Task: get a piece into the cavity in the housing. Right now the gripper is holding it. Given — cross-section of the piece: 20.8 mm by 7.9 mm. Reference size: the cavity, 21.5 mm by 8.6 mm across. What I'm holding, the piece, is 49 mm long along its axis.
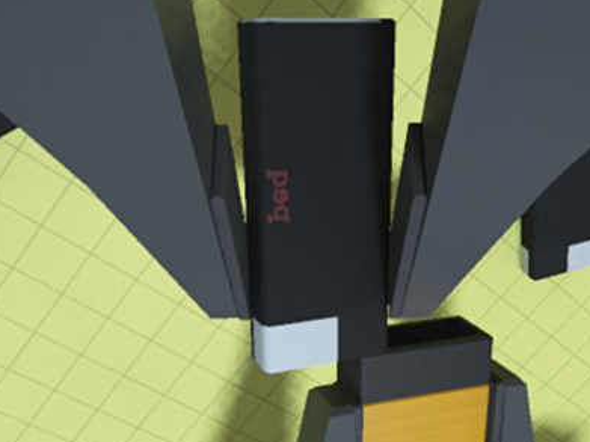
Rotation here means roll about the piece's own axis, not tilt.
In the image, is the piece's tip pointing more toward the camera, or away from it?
Away
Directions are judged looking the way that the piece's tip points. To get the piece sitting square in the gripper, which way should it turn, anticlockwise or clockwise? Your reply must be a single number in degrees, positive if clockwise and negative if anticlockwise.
22.8
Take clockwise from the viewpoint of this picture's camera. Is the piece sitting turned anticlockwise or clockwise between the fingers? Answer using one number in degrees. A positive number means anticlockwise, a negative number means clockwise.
22.8
